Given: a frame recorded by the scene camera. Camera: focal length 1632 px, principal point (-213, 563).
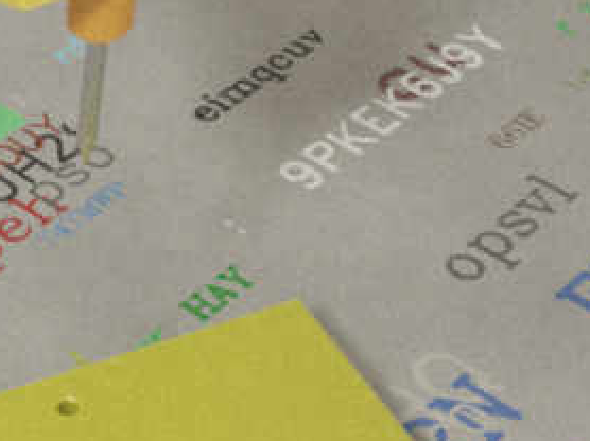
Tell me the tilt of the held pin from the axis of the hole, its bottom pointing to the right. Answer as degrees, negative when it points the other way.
-1

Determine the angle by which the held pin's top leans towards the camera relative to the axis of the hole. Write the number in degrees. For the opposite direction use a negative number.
0

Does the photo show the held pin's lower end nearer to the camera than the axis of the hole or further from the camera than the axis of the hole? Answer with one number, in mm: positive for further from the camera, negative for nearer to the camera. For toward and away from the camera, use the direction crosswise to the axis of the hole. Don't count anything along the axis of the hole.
2.0

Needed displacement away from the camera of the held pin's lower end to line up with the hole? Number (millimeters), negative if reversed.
-2.0
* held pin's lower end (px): (83, 163)
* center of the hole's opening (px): (68, 406)
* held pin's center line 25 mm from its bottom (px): (100, 12)
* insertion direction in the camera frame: [0.07, 0.60, 0.80]
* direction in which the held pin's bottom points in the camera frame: [0.06, 0.60, 0.80]
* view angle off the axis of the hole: 42°
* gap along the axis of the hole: 49.5 mm
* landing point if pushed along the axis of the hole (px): (61, 396)
